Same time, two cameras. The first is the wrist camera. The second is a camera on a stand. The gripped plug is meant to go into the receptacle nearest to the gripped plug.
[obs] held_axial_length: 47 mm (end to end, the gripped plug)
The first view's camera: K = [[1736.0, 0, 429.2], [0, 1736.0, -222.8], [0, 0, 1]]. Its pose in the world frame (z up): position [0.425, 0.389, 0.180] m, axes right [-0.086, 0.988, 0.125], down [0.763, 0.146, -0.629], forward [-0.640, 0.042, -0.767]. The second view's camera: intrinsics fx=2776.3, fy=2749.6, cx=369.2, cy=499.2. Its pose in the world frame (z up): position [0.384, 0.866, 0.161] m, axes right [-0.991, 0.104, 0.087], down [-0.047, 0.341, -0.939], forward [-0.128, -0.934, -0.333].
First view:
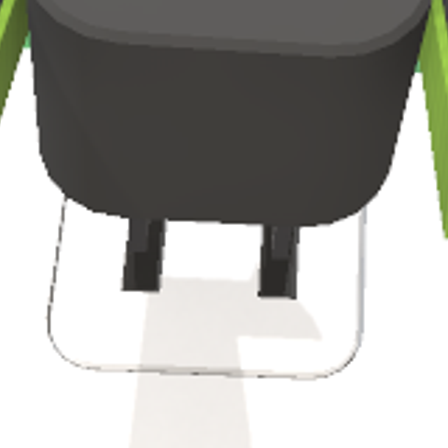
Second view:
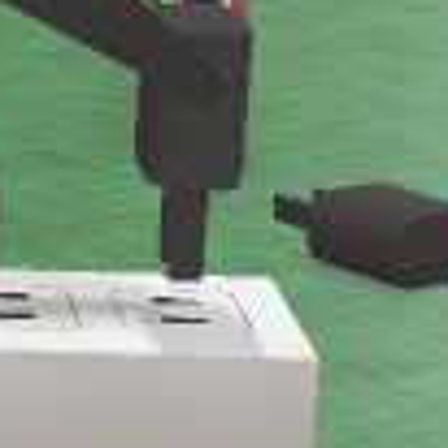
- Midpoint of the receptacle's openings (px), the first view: (212, 252)
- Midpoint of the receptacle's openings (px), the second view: (180, 310)
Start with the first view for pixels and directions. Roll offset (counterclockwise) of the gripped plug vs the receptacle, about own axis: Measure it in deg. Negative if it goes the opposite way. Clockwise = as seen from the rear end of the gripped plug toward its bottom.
0
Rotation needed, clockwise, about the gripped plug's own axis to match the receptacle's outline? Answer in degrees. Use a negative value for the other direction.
0
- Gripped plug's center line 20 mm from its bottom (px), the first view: (219, 119)
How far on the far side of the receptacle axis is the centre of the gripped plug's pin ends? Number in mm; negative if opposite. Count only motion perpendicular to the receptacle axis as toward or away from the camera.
-0.6
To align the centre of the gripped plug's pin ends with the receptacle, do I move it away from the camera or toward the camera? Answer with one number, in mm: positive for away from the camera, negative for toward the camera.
0.6
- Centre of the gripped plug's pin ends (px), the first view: (211, 224)
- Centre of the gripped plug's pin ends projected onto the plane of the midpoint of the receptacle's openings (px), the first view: (209, 257)
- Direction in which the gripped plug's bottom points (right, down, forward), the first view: [-0.13, 0.63, 0.76]
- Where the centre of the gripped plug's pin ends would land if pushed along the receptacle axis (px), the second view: (177, 310)
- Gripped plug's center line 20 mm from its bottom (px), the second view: (187, 164)
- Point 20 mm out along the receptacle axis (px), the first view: (219, 155)
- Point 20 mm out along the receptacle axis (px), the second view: (187, 203)
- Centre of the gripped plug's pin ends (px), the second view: (179, 271)
